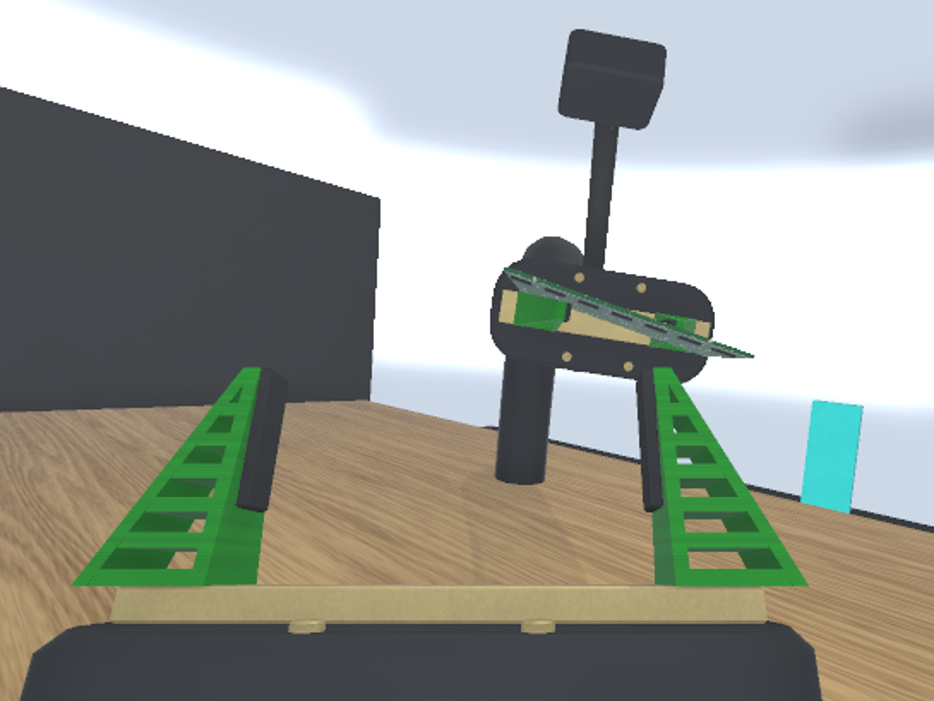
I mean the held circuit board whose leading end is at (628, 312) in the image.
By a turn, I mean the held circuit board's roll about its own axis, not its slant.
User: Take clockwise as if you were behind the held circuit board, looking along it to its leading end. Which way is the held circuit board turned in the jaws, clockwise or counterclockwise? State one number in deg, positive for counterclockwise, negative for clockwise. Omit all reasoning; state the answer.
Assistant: 11

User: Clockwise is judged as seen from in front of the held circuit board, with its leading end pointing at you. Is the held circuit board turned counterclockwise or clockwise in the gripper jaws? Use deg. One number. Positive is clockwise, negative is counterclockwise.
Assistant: 11

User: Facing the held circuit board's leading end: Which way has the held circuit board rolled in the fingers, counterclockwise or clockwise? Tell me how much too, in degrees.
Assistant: clockwise, 11°
